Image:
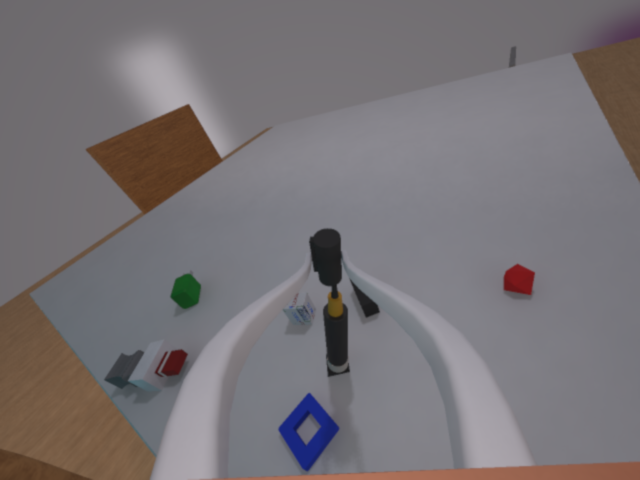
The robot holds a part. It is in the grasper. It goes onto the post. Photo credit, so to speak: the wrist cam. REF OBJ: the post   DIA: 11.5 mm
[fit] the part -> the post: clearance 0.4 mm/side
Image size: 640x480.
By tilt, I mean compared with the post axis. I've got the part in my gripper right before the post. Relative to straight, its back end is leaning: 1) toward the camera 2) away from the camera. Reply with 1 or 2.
1

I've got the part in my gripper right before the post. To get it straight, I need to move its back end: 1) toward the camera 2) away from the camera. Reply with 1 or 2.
2

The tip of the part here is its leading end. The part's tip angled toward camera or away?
away

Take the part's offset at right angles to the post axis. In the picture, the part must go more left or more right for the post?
More right

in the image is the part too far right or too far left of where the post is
too far left
